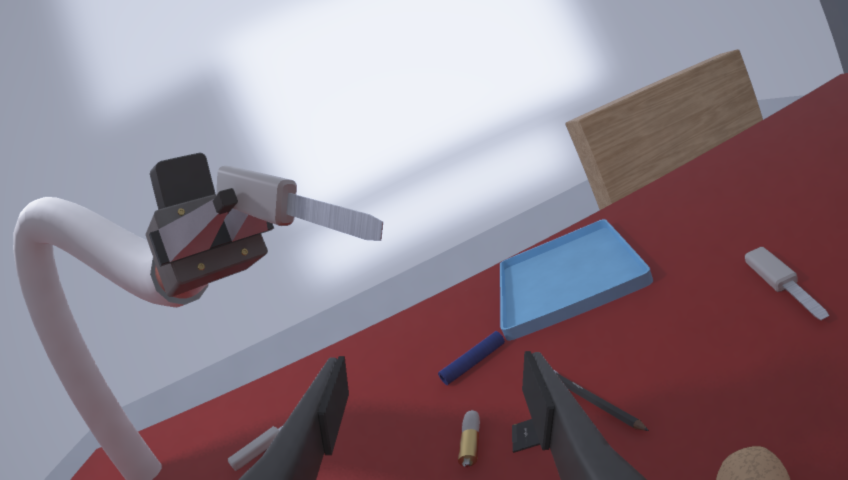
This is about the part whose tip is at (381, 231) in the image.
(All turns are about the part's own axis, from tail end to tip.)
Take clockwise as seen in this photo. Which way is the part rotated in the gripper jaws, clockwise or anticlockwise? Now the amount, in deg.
12° clockwise
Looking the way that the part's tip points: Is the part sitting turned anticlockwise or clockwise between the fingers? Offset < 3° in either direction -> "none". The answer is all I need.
Anticlockwise
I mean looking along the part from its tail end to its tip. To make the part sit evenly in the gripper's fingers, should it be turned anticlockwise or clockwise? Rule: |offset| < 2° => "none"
Clockwise
